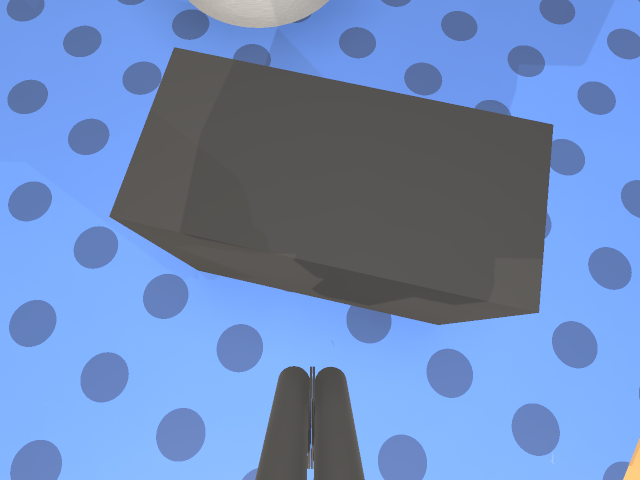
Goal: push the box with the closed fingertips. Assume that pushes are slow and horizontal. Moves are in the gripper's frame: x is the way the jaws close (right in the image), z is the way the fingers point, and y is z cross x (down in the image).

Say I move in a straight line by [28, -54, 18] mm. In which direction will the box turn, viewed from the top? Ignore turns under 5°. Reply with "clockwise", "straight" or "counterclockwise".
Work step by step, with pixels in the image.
The push goes from [312, 395] to [380, 251].
In the image, it goes mostly up.
The center of mass is at [333, 214]. Projected to the push's height, it's at [334, 209].
The push's line passes right of the center of mass.
Pushing up, right of the center of mass, turns it counterclockwise.
Answer: counterclockwise

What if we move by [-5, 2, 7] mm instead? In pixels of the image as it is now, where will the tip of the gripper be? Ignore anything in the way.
[299, 392]

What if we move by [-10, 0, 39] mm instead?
[292, 356]
